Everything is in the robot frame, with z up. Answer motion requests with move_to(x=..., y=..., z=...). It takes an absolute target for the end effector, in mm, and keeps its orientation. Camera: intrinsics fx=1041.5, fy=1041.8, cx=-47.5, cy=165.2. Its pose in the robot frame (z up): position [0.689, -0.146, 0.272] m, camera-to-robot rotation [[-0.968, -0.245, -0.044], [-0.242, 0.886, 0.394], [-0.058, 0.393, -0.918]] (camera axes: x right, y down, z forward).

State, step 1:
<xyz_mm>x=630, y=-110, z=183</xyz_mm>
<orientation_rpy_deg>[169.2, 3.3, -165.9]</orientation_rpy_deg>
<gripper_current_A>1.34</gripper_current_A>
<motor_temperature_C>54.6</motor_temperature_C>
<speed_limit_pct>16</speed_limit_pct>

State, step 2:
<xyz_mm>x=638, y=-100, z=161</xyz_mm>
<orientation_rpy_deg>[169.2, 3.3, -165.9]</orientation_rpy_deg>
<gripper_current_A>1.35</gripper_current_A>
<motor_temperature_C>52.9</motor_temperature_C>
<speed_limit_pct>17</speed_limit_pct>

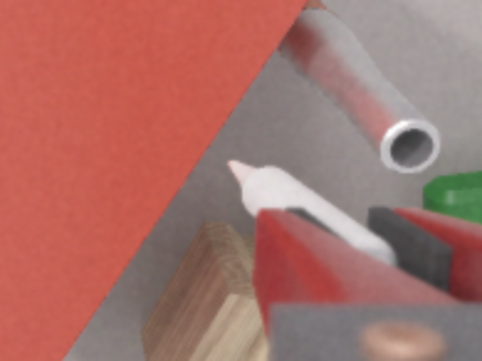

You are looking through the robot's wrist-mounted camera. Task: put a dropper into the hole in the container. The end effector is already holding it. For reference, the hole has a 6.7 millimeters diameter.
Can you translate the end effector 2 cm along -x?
move_to(x=618, y=-100, z=161)

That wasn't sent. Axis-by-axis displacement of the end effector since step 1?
x=8, y=10, z=-22

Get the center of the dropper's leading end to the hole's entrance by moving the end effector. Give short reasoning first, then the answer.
Now at x=638, y=-100, z=161
Move by x=-26, y=-10, z=0
x: 638 - 26 = 612
y: -100 - 10 = -110
z: 161 + 0 = 161
Answer: move_to(x=612, y=-110, z=161)
